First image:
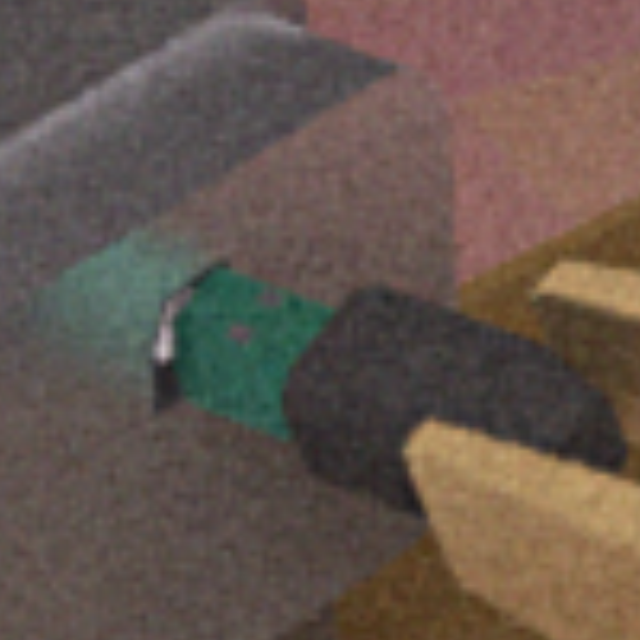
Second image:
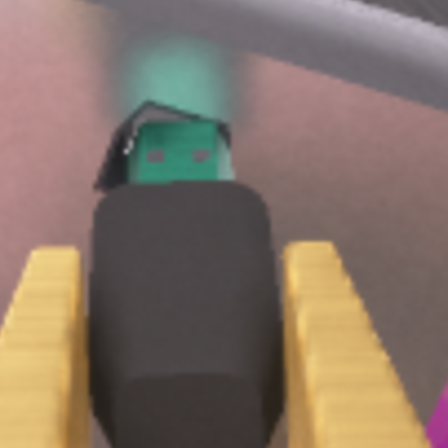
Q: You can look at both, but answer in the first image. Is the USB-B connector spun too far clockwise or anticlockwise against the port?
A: anticlockwise
